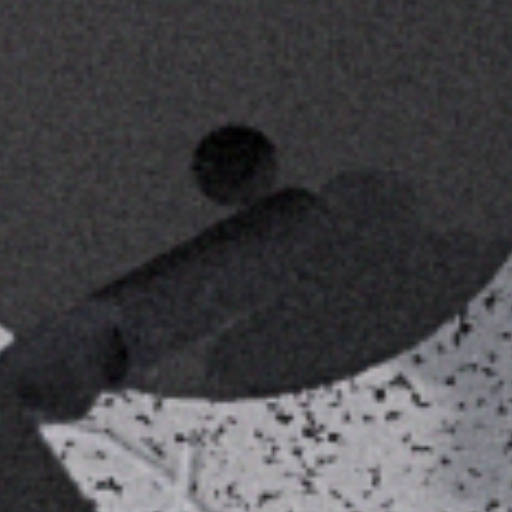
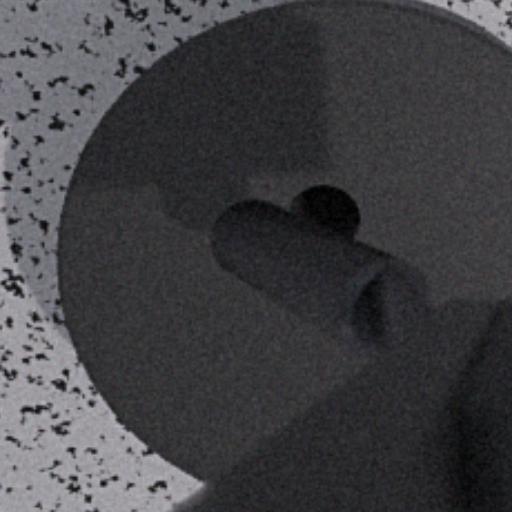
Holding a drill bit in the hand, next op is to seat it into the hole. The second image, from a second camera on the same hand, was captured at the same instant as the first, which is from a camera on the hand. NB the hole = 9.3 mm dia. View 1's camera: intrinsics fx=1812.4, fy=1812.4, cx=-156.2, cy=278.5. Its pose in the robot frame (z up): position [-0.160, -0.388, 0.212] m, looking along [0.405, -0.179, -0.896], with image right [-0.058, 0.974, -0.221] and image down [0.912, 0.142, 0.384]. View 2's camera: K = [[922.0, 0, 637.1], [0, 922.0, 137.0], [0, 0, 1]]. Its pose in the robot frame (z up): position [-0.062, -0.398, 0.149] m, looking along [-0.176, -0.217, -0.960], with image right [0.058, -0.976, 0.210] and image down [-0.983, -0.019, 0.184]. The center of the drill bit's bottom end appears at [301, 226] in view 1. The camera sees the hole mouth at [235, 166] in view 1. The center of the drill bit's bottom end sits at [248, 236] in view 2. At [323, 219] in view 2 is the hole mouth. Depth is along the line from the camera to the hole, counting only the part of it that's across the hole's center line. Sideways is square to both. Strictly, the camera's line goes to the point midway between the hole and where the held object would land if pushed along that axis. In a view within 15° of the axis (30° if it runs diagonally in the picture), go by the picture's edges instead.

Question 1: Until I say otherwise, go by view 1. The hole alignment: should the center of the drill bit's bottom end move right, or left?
Left
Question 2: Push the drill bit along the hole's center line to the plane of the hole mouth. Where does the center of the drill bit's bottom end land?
[301, 186]
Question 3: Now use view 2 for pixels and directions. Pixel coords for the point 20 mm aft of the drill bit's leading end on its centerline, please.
[318, 273]
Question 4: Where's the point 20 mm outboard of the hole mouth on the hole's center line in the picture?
[302, 268]
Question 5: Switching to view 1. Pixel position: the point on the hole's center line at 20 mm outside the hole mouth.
[229, 234]
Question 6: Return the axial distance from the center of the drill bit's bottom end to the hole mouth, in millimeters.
12 mm
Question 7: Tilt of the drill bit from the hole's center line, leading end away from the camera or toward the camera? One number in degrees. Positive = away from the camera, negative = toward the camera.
0
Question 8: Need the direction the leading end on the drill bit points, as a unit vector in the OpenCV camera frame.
[0.67, -0.32, 0.67]
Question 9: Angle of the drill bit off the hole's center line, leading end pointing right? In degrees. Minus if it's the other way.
30
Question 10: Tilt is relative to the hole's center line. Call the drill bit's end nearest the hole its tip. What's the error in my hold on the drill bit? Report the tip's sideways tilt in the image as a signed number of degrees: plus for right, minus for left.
30°
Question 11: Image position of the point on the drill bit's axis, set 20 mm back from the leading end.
[192, 292]
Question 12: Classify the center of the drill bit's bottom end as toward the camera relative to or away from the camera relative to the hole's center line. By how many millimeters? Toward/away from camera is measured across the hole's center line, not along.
Away, 2 mm
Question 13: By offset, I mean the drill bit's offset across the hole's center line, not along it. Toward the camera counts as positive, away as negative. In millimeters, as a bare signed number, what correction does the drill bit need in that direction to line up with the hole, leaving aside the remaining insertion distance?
2
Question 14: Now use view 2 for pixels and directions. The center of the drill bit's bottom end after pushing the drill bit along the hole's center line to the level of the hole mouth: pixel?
[266, 209]
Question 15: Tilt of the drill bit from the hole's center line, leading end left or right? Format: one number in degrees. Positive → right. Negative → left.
-24
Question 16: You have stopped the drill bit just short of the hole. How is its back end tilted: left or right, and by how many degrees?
Right, 24°
